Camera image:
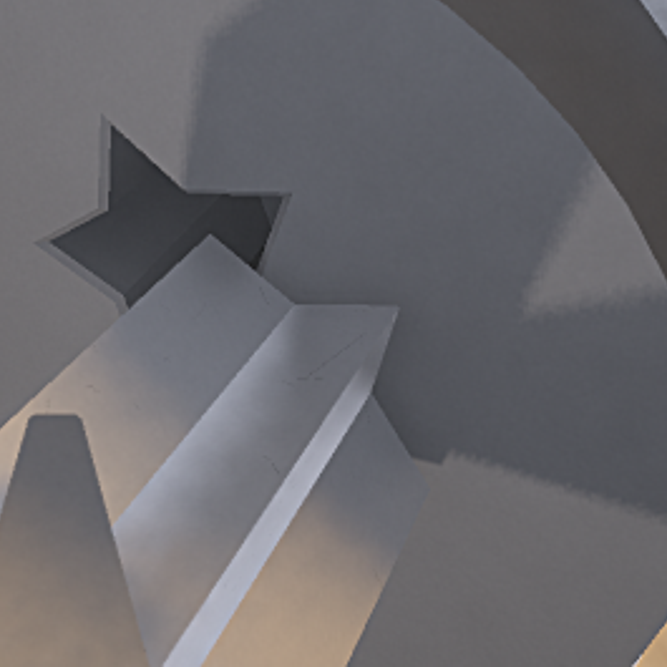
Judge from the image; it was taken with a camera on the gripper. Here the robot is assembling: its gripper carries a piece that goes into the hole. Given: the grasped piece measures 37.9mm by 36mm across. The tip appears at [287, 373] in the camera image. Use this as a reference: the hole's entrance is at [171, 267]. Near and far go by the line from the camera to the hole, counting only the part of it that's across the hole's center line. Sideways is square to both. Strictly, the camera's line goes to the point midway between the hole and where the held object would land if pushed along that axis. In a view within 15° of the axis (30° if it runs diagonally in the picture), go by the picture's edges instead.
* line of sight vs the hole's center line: 43°
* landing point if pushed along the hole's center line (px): [290, 368]
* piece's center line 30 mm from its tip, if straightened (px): [173, 545]

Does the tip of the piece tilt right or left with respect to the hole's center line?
right

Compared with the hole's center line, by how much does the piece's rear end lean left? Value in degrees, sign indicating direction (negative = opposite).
2

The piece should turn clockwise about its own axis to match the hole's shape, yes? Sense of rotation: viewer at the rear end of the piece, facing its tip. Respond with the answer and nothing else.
yes

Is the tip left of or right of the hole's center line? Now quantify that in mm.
right, 19.1 mm

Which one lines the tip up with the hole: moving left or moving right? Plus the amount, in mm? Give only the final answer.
left, 19.1 mm
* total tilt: 3°
